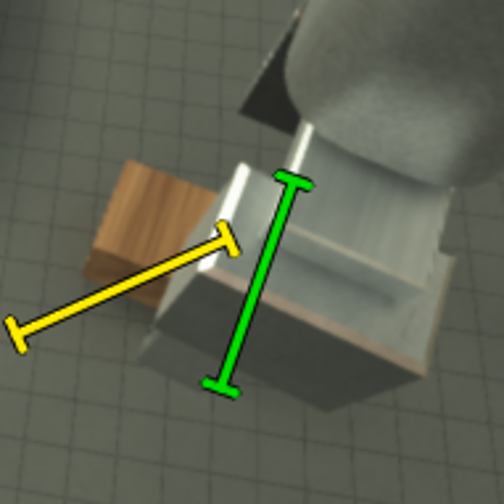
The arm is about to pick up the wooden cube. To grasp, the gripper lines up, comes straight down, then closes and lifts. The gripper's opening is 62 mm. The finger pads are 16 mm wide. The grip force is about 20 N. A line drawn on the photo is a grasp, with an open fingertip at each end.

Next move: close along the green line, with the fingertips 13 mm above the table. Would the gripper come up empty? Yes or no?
Yes
